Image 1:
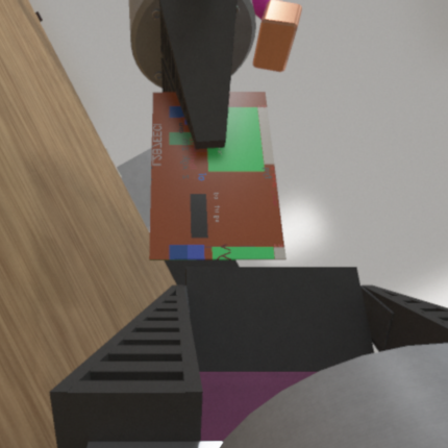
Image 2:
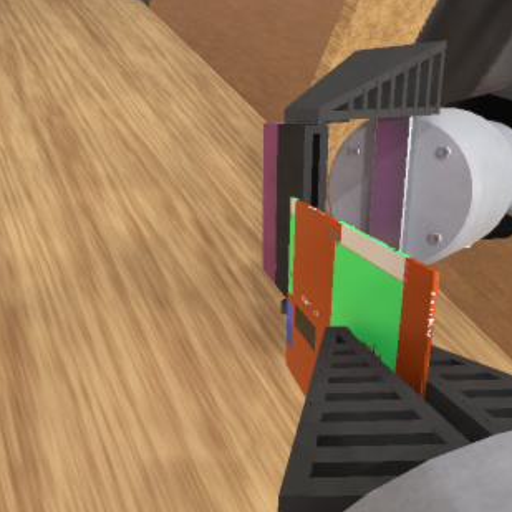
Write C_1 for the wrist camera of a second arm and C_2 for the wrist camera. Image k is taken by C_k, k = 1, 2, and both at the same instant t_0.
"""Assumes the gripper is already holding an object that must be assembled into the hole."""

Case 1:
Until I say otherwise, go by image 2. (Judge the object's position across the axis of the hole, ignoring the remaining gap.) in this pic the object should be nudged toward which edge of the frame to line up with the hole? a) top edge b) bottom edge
a
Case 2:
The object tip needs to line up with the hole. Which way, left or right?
Right
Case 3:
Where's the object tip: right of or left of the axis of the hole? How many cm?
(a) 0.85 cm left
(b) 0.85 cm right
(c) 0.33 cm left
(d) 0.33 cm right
a
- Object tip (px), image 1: [217, 259]
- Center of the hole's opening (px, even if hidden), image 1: [268, 269]
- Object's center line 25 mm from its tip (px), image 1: [214, 204]
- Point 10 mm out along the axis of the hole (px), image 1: [265, 244]
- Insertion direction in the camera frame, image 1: [0.00, 0.93, -0.36]
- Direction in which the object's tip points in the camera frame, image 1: [0.00, 0.93, -0.36]
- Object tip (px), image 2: [289, 284]
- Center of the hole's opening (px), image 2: [313, 224]
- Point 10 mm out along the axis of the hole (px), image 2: [323, 230]
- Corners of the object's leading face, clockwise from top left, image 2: [290, 201], [293, 201], [288, 359], [285, 359]
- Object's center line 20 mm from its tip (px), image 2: [307, 304]
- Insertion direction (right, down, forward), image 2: [-0.07, -0.30, 0.95]
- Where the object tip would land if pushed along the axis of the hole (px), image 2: [283, 277]
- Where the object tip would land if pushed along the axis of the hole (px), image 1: [218, 277]
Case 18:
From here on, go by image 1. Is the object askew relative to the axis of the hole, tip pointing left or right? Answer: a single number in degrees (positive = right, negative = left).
0
